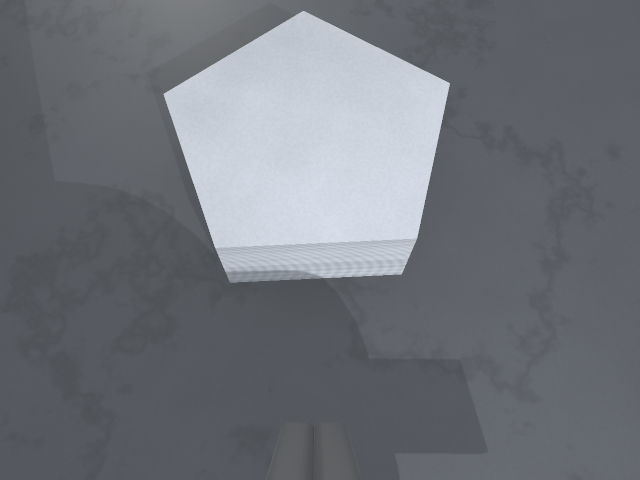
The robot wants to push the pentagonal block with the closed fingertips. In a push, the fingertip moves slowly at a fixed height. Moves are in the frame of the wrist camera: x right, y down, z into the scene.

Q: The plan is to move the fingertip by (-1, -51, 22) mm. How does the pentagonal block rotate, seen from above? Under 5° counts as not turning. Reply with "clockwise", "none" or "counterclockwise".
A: none

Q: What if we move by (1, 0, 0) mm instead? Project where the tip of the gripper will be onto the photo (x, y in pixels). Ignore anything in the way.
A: (319, 436)

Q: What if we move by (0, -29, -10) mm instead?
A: (313, 301)
